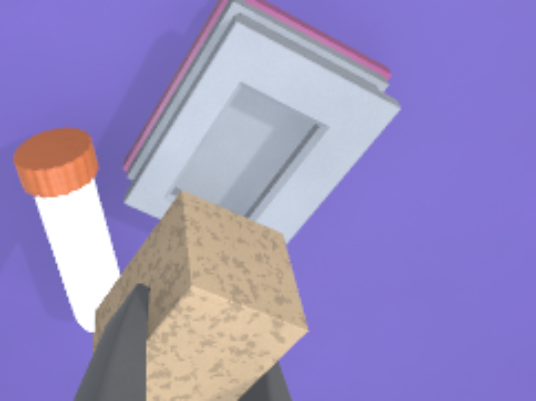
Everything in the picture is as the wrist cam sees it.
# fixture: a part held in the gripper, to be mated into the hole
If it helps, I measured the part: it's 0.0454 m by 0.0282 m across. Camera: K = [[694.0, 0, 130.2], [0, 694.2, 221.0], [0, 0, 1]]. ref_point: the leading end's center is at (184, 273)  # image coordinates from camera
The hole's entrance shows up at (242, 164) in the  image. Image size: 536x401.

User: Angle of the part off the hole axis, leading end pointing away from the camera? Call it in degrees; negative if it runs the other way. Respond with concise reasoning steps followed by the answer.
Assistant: If it were straight, the part would be seen about 41° from end-on
It's seen about 44° from end-on
Its back end leans 44 - 41 = 3° further from the camera, so its leading end points nearer to the camera
So: -3
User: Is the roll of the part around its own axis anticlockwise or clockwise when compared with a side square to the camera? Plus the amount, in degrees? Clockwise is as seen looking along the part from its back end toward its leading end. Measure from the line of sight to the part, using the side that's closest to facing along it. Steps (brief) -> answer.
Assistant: Across its leading end, its midline runs from (134, 254) to (230, 291)
Square to the camera, that would run from (128, 278) to (239, 268)
So it's rolled about 35° clockwise
So: 35° clockwise
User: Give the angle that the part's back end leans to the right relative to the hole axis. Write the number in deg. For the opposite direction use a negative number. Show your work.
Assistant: Leading end at (184, 273)
30 mm back along its center line: (192, 368)
If it were straight, that would be at (183, 364)
The difference has a component of 9.0 px to the right
At about 4.56 px/mm, that's 9.0 / 4.56 = 2.0 mm
Its back end leans asin(2.0 / 30) = 4° that way, so its leading end points to the left
So: 4
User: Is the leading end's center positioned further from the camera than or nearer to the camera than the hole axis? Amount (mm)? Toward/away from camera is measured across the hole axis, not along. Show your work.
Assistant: Leading end at (184, 273), hole at (242, 164)
Gap along the axis ≈ 64.0 mm
Pushed straight in, it lands at (184, 143)
Its miss has a component of 24.8 px nearer to the camera
Scale that way ≈ 2.6 px/mm
Offset = 24.8 / 2.6 = 9.5 mm
So: 9.5 mm nearer
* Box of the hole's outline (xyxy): [170, 89, 321, 229]
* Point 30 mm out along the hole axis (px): (248, 218)
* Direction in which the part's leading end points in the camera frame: [-0.01, -0.64, 0.77]
